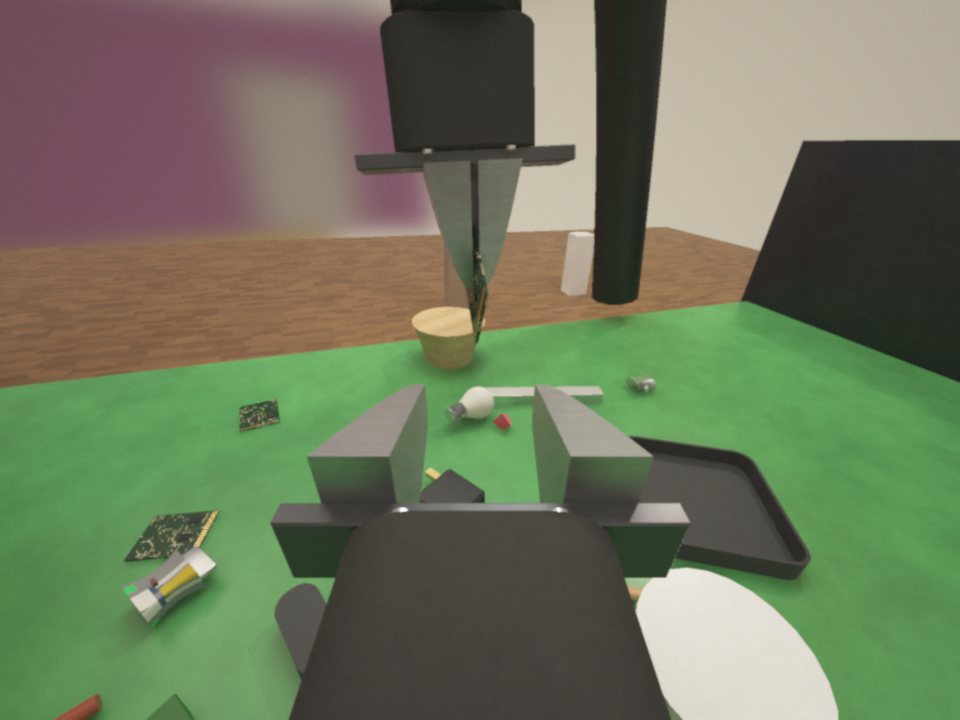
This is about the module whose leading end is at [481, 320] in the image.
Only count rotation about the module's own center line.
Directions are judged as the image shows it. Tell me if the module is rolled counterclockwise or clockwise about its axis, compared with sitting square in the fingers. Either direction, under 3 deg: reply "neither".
clockwise
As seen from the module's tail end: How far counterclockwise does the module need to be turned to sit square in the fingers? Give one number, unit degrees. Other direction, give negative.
-5
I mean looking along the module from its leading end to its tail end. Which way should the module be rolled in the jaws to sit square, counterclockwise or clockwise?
counterclockwise
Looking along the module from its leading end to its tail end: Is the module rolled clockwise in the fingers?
yes
